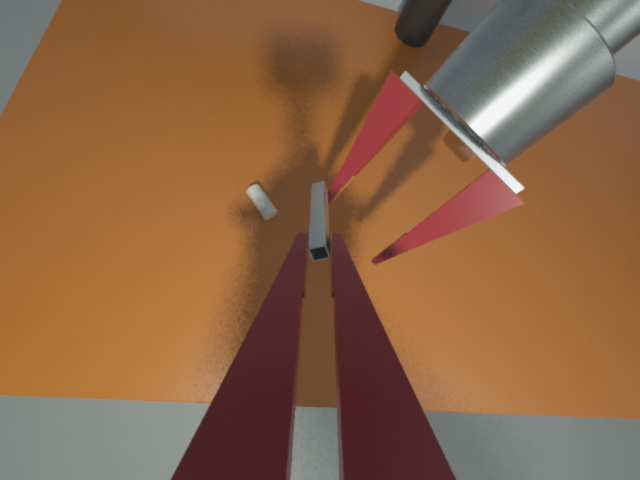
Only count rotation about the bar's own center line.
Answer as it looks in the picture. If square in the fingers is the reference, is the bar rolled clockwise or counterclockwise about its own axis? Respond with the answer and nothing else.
Counterclockwise
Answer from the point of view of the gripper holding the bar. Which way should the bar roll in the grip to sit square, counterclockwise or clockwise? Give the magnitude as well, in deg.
Clockwise, 17°
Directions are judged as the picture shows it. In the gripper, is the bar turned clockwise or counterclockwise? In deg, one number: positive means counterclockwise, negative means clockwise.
17
